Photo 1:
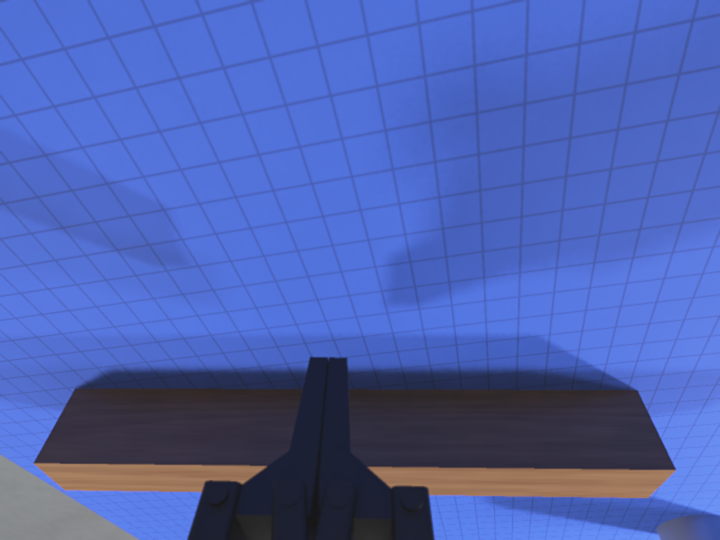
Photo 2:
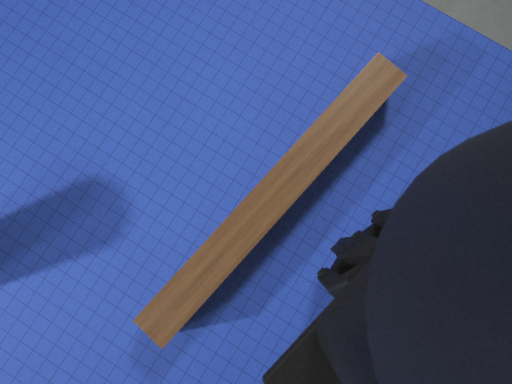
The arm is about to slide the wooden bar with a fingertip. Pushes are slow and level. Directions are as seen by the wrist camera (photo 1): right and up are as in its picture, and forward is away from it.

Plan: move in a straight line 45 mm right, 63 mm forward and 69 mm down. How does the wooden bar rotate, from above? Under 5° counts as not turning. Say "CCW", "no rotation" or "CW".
CW

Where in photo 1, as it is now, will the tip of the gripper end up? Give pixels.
[446, 506]
